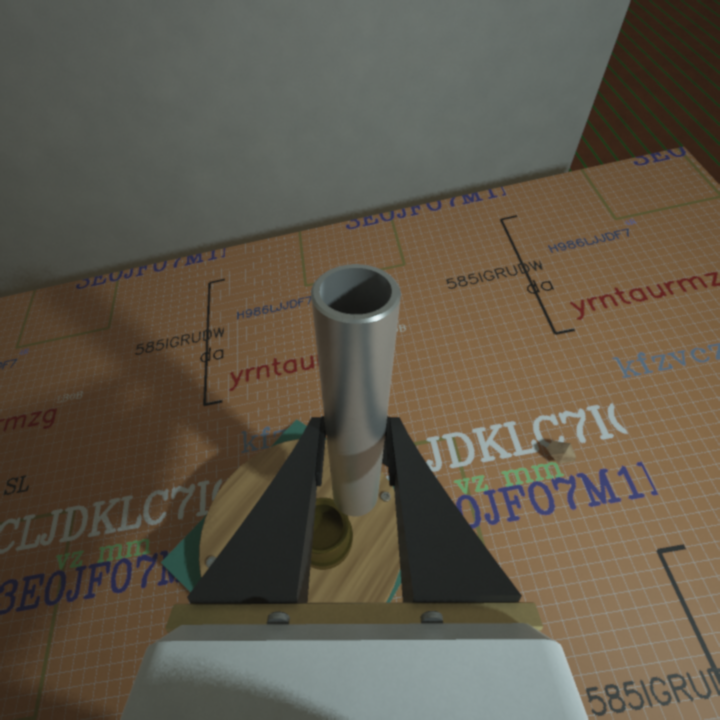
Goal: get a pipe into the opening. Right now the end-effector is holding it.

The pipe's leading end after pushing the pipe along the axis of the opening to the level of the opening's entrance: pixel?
(355,518)

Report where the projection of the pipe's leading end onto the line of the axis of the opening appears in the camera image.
(317,499)

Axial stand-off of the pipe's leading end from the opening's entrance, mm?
38.5 mm

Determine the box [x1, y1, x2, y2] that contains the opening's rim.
[300, 503, 342, 546]

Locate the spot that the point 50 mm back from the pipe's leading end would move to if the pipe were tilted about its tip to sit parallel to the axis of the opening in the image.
(355,447)

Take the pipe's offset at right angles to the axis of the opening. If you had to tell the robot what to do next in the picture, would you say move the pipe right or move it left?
I'd say move it left.

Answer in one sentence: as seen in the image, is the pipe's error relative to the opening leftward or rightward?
Its error is rightward.

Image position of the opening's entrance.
(321,524)

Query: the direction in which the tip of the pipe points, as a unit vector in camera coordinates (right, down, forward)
[-0.01, 0.65, 0.76]
